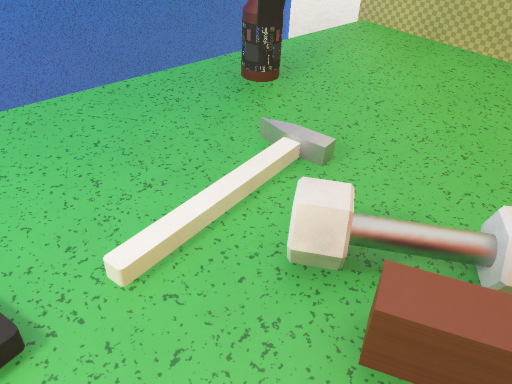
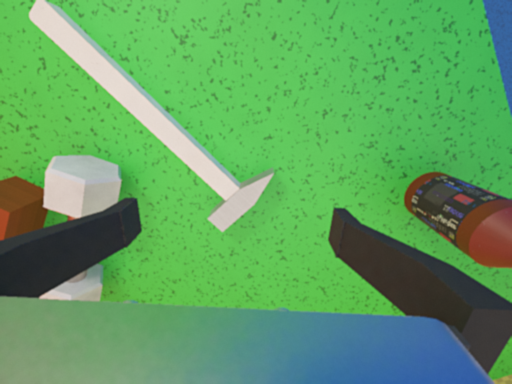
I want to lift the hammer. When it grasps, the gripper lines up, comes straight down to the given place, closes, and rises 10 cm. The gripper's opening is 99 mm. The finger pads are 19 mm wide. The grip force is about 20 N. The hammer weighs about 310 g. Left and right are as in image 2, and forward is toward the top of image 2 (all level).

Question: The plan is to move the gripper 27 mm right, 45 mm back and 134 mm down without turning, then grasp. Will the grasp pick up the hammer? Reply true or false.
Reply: false

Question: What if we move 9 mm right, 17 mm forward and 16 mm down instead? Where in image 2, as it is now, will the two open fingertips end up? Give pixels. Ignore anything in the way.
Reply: (163, 174) and (341, 182)

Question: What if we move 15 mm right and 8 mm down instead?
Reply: (173, 208) and (353, 217)
